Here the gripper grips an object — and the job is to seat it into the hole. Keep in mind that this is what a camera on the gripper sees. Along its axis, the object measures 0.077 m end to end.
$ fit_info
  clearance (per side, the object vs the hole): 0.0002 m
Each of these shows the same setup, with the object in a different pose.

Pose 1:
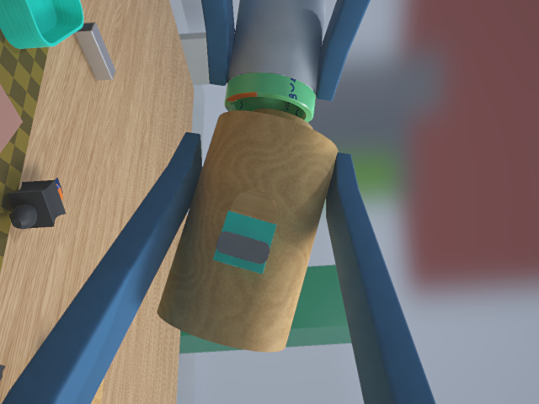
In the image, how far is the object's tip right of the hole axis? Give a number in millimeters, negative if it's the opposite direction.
5.5

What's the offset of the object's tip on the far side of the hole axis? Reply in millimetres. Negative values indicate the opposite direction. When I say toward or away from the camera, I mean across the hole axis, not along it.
3.7

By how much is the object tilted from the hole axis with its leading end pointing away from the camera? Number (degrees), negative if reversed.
0
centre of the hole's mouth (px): (268, 112)
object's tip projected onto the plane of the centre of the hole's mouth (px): (282, 117)

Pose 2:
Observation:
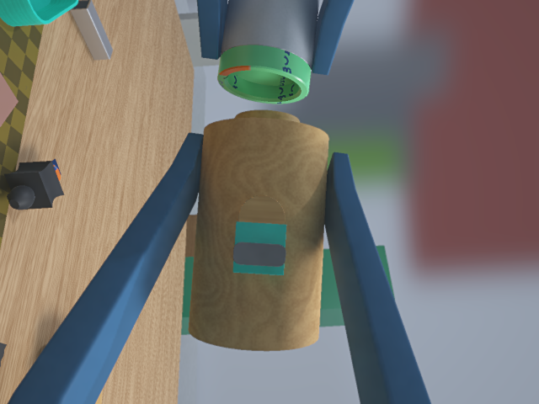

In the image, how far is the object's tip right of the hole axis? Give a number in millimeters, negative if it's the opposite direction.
3.2

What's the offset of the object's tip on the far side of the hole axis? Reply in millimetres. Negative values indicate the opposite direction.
7.0

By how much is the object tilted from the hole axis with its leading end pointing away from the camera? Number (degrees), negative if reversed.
0
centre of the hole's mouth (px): (262, 87)
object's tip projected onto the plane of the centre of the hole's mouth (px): (270, 95)

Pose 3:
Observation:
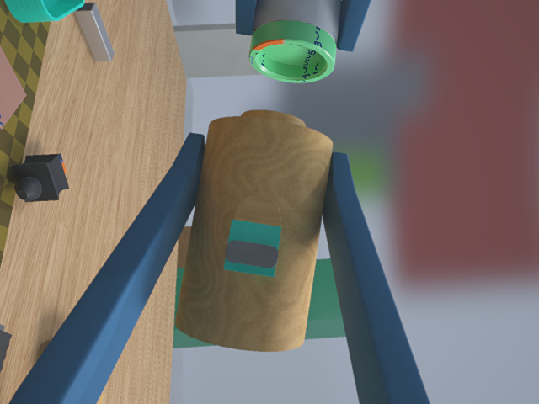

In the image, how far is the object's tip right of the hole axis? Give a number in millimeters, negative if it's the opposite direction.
-3.9

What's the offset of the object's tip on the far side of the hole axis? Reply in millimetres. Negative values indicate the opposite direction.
-0.2

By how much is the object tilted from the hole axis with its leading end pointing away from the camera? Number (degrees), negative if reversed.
-3
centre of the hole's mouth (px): (291, 63)
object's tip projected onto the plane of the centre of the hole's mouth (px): (281, 62)

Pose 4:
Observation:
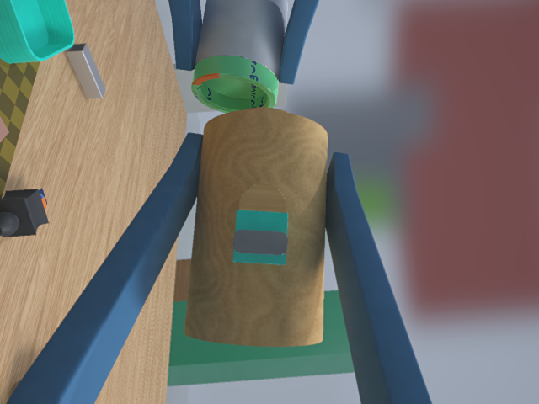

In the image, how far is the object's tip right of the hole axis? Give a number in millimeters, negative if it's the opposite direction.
13.6
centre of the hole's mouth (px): (233, 97)
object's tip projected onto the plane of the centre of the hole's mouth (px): (269, 101)

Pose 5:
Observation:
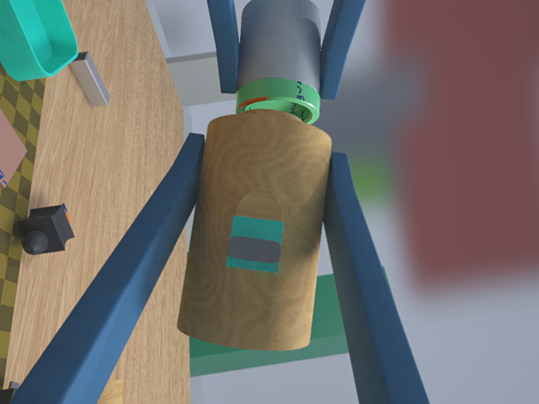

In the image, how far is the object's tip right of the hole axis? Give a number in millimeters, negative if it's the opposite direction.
-2.1

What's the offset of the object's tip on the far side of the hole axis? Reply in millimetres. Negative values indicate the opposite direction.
-6.0

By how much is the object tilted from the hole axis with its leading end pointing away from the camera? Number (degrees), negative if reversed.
-2
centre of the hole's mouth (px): (277, 115)
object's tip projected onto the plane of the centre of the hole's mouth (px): (272, 109)

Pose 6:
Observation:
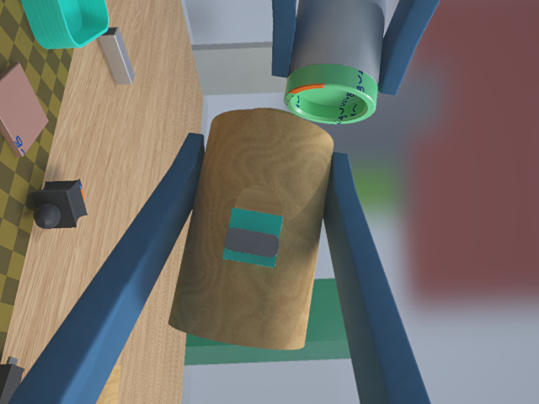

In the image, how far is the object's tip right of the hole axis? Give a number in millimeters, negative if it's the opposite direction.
-18.9

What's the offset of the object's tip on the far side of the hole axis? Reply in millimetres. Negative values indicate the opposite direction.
7.3

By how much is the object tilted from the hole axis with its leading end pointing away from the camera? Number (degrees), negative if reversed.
2
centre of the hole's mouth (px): (328, 106)
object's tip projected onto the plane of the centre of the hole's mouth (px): (276, 108)

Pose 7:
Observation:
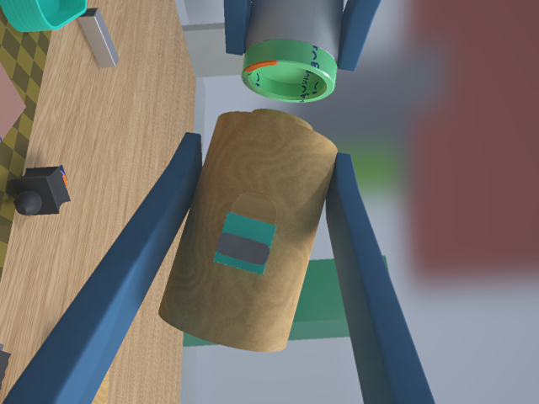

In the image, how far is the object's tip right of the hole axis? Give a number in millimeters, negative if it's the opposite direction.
-0.3

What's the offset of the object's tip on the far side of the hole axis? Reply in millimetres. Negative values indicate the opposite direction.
10.9

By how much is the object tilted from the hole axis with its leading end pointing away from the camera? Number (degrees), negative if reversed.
0
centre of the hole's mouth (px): (287, 84)
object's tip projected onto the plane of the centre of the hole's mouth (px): (285, 96)

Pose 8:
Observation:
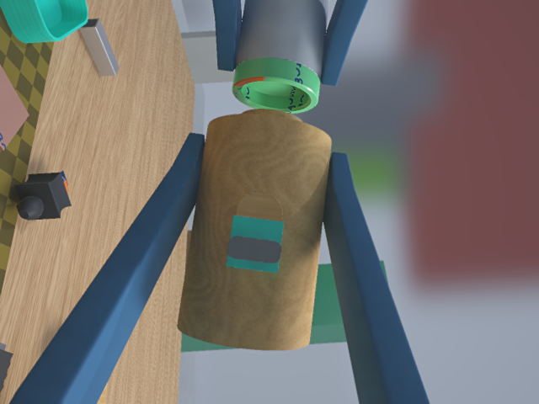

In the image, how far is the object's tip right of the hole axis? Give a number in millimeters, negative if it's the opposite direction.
0.0

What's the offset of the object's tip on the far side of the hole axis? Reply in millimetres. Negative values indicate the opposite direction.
0.0

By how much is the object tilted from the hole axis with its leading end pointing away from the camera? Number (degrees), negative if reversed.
0
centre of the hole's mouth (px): (274, 97)
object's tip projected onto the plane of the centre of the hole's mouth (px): (274, 97)
